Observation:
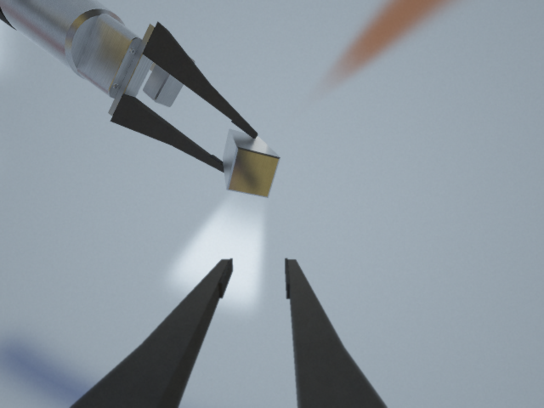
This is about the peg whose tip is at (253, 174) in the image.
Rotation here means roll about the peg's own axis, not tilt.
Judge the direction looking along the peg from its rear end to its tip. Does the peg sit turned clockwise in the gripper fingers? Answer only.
yes

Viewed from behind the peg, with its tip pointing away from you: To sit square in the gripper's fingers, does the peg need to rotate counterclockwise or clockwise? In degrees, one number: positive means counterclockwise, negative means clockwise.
19
